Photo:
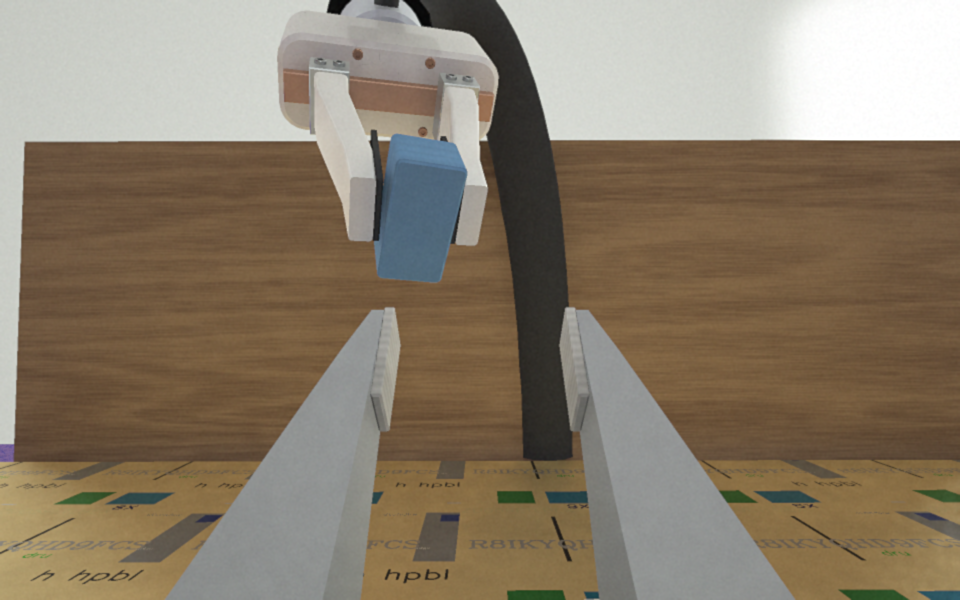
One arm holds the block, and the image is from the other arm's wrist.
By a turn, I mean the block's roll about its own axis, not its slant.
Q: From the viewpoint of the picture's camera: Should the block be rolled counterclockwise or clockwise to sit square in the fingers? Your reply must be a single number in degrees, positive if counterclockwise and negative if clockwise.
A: 5
